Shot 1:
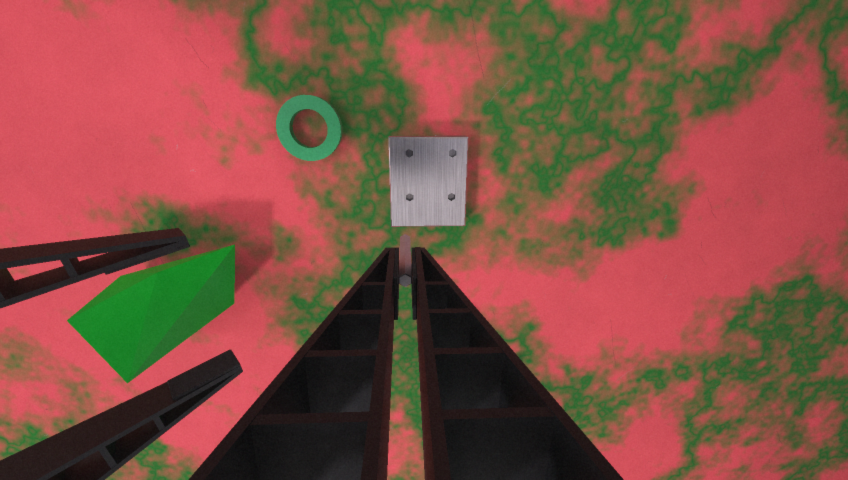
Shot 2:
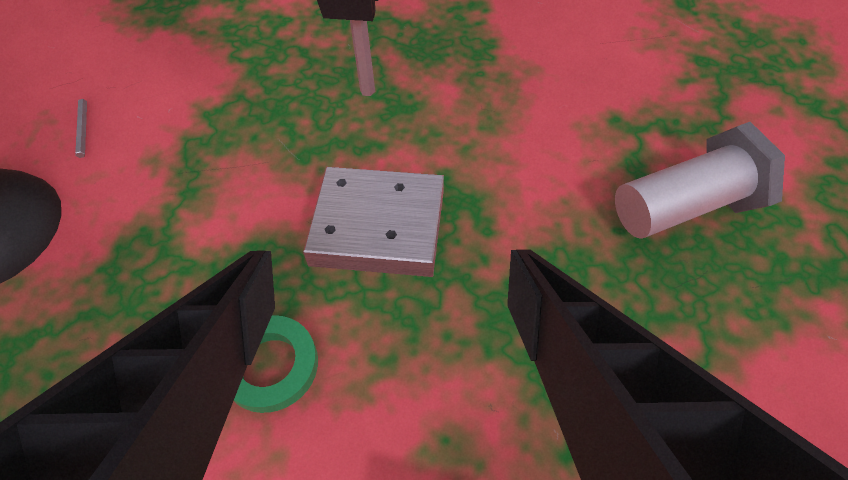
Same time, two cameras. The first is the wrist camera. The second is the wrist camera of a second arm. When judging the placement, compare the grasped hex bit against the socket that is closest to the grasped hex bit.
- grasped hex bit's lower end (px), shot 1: (405, 239)
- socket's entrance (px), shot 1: (409, 197)
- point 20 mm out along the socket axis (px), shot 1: (410, 206)
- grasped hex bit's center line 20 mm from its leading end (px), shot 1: (405, 259)
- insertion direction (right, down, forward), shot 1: [-0.05, -0.33, 0.94]
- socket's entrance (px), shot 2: (391, 234)
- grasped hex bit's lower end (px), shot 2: (367, 91)
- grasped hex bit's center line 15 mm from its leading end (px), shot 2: (361, 46)
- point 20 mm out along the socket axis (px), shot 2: (387, 202)
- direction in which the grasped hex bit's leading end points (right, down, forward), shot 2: [0.02, 0.55, 0.83]
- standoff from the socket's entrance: 73.1 mm
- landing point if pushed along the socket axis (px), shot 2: (387, 240)
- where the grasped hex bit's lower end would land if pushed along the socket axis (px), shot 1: (404, 195)
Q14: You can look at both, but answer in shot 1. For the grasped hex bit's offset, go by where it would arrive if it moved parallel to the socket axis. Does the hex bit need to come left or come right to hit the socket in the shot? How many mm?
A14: Right, 2.6 mm
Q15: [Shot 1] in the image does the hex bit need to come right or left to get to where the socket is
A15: right
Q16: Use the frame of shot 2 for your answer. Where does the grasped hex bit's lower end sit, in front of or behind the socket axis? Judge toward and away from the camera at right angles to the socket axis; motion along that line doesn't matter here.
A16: in front
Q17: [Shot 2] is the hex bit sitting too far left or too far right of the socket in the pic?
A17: too far left
